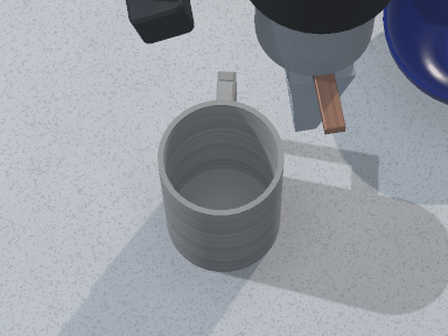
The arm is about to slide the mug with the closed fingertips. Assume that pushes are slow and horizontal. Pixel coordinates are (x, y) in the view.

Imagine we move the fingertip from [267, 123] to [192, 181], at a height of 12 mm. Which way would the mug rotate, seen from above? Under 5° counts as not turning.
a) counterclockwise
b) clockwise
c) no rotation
a
